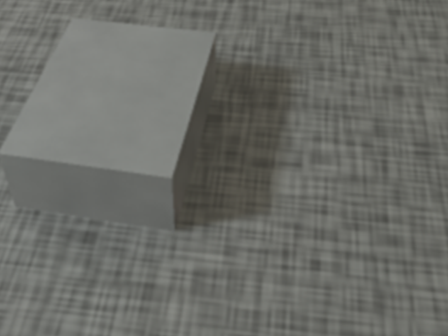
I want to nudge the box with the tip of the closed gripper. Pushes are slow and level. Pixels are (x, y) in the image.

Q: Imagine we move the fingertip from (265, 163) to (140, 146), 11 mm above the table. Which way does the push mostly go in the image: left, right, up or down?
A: left

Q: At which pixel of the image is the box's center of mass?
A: (119, 116)

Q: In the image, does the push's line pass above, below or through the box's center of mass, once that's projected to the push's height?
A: Below it

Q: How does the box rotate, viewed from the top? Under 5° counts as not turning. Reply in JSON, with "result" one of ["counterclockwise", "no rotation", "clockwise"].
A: {"result": "clockwise"}
